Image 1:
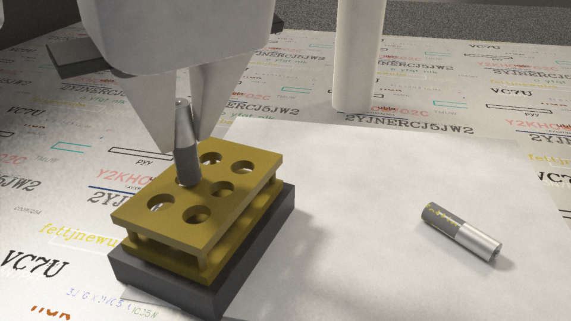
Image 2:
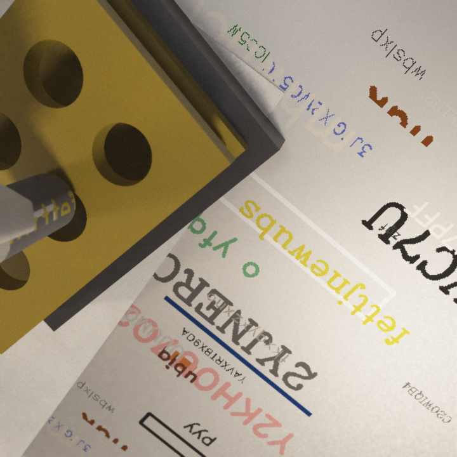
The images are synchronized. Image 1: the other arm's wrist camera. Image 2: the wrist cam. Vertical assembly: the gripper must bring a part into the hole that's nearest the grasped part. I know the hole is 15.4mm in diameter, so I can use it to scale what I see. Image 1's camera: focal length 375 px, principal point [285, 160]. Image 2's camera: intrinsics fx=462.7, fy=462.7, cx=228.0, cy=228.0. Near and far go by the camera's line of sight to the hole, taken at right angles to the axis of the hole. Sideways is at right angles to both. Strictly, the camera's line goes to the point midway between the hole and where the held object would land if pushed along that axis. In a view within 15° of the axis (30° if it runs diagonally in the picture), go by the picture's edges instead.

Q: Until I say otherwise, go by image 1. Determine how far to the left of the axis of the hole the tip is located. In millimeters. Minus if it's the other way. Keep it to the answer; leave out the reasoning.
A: -1.4
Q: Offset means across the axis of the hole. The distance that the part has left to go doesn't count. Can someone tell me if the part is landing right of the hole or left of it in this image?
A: It's landing right of it.
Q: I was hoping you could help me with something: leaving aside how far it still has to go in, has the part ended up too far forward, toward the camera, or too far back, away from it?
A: forward
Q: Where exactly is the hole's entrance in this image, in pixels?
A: [187, 178]
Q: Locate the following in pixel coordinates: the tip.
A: [190, 179]
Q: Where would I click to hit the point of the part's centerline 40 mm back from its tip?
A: [179, 119]
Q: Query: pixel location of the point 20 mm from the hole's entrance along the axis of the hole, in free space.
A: [182, 150]
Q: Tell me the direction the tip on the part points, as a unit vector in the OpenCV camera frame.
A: [0.01, 0.83, 0.56]
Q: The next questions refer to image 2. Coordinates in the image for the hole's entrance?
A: [59, 213]
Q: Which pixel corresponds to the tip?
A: [50, 200]
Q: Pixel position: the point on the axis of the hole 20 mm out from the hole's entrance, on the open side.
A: [10, 239]
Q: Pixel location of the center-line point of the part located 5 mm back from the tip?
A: [38, 206]
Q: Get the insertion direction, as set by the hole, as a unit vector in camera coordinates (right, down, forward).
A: [0.19, -0.31, 0.93]
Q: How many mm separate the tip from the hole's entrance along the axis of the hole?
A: 1.8 mm
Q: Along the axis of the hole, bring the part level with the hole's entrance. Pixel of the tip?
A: [54, 199]
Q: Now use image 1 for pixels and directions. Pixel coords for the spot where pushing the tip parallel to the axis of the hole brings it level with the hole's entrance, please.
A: [190, 181]
